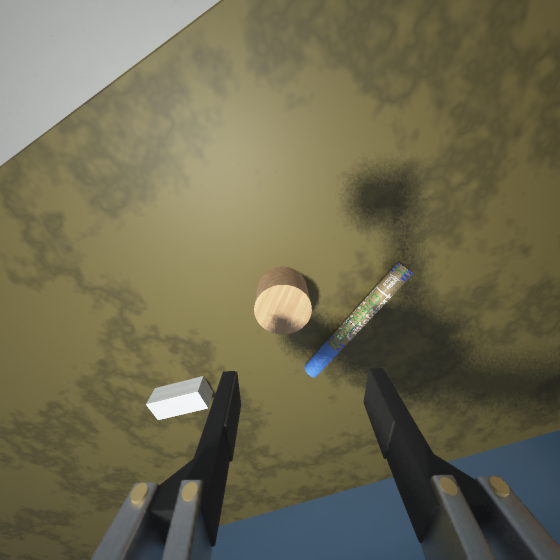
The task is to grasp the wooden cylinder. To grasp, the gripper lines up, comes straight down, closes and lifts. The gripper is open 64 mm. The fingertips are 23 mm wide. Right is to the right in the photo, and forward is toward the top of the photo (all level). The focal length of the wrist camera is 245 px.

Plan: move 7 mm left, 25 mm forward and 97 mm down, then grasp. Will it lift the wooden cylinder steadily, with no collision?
No

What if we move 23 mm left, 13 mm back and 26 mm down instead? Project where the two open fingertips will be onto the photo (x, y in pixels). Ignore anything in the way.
(209, 370) and (312, 368)

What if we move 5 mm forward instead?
(238, 381) and (367, 379)

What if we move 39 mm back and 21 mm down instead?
(248, 405) and (346, 403)
